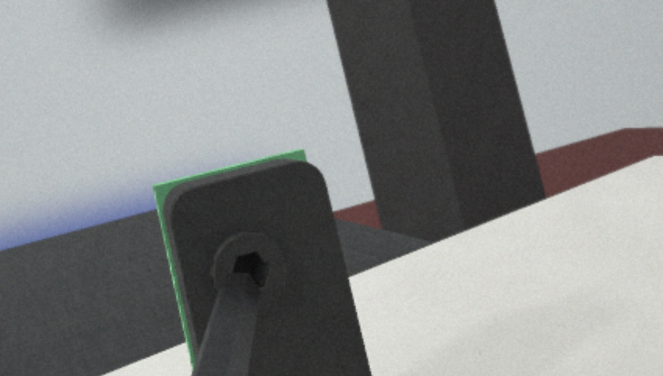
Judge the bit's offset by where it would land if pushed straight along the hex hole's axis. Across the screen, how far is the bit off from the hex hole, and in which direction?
5 mm to the left

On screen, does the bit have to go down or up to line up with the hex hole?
Up

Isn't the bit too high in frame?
No

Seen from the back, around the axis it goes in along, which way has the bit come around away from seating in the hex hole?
Clockwise

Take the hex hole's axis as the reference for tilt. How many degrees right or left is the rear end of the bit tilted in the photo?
17° left.

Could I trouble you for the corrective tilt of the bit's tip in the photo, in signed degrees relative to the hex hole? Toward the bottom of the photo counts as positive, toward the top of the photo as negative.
+6°

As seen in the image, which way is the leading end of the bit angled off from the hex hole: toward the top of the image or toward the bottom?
top

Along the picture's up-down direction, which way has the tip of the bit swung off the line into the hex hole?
Upward
